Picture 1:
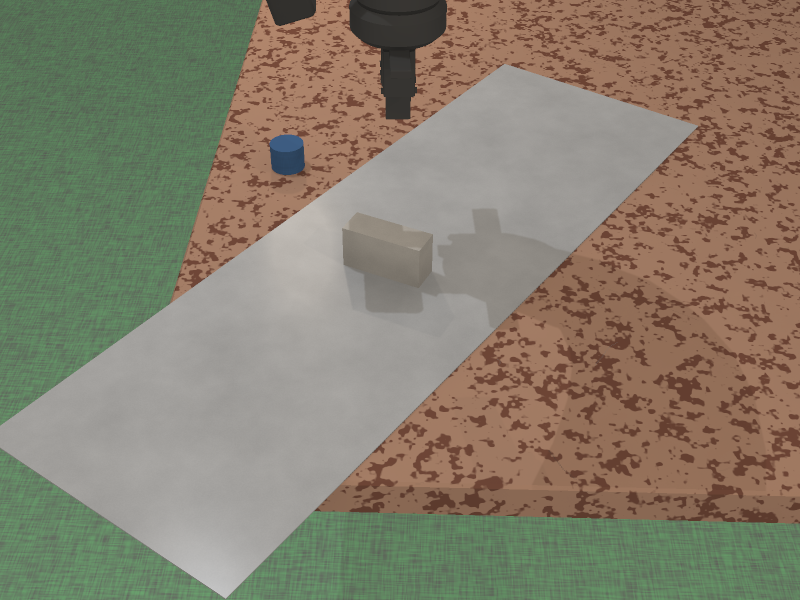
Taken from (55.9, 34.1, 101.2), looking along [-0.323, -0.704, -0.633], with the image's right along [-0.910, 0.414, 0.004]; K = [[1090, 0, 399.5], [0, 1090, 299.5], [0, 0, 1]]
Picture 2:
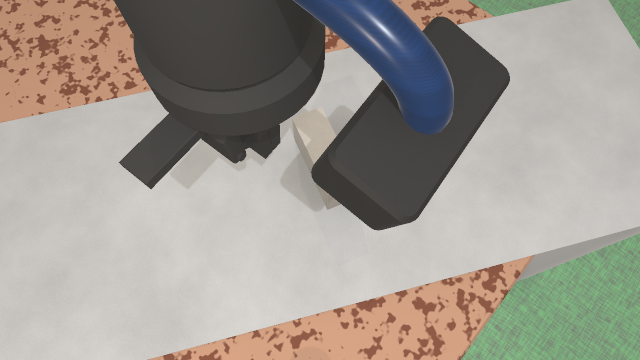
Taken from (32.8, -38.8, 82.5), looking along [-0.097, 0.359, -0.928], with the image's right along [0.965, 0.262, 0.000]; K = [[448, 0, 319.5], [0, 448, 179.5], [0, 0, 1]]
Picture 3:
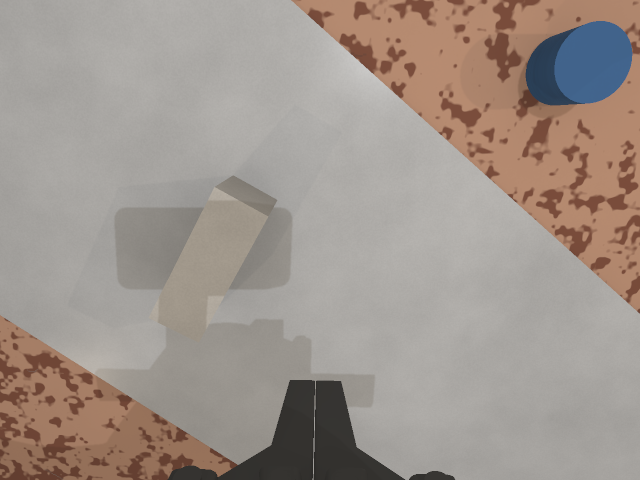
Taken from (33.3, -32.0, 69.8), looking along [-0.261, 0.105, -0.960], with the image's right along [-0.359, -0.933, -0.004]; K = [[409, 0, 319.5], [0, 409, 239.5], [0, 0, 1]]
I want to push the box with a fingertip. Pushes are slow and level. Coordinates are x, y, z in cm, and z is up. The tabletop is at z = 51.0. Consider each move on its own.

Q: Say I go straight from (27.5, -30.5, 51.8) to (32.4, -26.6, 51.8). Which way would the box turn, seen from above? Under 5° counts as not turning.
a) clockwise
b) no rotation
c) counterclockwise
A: c

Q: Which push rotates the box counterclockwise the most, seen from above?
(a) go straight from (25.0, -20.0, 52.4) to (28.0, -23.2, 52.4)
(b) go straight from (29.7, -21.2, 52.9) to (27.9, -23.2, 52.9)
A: (b)
